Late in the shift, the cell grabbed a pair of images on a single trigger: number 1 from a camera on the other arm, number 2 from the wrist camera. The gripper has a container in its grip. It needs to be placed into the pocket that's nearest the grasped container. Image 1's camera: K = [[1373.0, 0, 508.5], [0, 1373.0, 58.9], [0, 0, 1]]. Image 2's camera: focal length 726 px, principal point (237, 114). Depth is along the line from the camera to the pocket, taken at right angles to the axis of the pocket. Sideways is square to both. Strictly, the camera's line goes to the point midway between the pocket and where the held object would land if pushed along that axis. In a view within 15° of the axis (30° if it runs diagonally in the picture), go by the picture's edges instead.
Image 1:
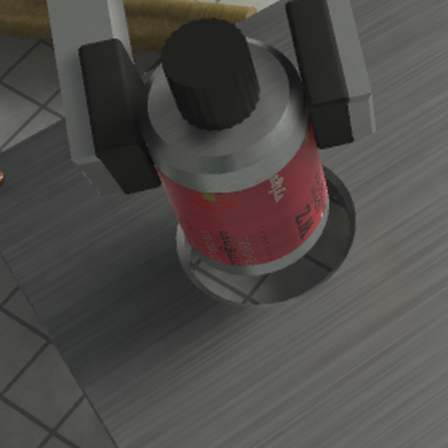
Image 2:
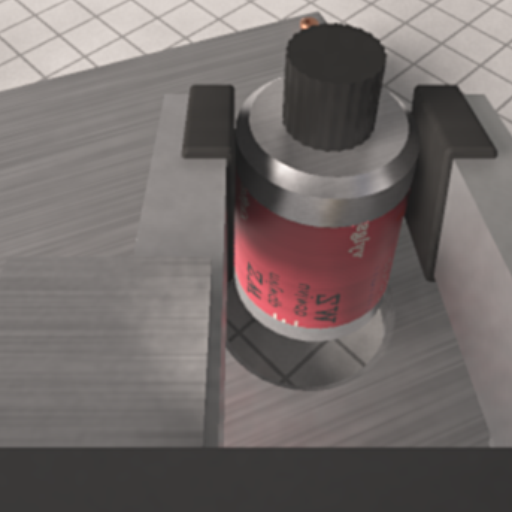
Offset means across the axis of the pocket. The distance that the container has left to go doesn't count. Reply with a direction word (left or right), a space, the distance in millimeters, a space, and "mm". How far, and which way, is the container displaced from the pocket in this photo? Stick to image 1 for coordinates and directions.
left 0.8 mm
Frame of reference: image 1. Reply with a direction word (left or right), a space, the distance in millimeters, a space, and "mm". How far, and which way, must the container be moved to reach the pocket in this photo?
right 0.8 mm
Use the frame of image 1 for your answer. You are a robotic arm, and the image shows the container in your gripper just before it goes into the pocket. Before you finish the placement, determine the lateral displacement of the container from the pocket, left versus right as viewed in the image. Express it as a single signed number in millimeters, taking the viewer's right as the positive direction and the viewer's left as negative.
-0.8 mm
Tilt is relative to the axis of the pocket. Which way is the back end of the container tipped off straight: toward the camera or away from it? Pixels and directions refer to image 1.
The back end is tipped toward the camera.
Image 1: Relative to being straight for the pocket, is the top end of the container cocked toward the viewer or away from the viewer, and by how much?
Toward the viewer, 3°
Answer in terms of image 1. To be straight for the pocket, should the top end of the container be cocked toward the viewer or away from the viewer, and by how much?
Away from the viewer, 3°
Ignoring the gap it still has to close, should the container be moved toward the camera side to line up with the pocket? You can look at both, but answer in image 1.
No
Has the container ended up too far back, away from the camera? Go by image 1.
No
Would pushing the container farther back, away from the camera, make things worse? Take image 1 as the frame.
No
